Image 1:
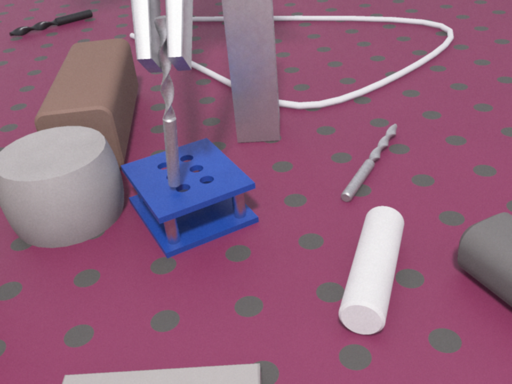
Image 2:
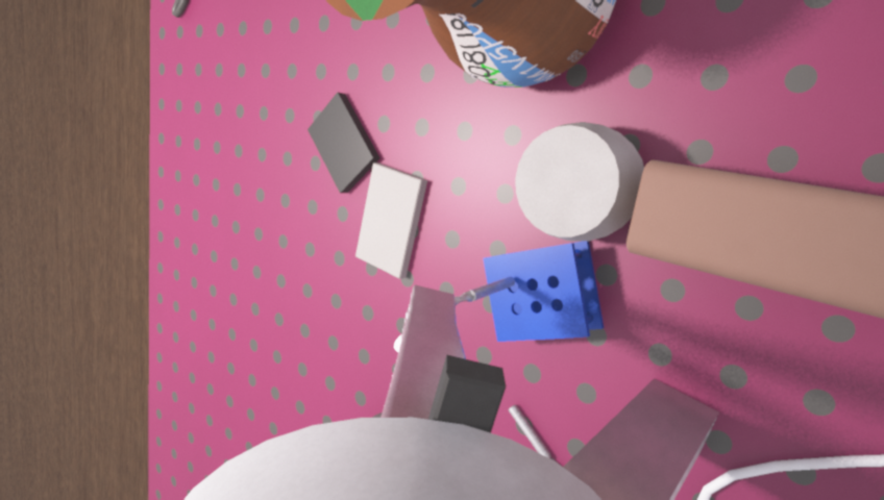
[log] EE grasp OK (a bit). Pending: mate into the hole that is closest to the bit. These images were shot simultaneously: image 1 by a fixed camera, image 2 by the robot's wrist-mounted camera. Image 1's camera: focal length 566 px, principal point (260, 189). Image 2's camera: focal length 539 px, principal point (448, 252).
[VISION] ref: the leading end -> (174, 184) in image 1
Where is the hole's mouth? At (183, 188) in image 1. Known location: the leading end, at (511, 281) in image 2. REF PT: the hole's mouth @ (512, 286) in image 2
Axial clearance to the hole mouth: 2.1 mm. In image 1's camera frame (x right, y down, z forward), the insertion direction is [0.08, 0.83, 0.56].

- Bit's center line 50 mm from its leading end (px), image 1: (165, 62)
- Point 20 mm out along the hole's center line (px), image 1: (174, 142)
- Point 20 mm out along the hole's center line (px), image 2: (489, 293)
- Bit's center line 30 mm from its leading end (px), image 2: (469, 296)
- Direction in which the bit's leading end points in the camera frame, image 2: [0.65, -0.17, 0.74]
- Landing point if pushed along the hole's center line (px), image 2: (513, 280)
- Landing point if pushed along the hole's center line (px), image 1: (175, 189)
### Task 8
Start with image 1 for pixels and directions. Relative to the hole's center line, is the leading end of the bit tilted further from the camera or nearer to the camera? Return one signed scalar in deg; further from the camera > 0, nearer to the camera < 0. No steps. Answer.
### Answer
4.1
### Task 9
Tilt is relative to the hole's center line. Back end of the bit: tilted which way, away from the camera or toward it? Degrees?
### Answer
Toward the camera, 4.1°
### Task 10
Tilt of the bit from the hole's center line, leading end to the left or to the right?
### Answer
Left
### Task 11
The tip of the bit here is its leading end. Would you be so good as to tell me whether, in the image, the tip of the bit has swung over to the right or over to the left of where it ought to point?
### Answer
It has swung 5.2° over to the left.
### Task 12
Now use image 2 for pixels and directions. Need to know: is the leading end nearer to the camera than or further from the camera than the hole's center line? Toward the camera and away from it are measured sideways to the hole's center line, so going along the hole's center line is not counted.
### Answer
Nearer
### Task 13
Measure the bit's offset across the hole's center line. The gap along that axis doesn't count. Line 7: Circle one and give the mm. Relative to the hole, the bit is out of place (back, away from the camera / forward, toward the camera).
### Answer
Forward, toward the camera, 1.4 mm
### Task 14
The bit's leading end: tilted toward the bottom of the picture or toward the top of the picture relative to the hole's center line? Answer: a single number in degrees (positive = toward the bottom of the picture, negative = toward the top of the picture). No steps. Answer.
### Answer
-3.1
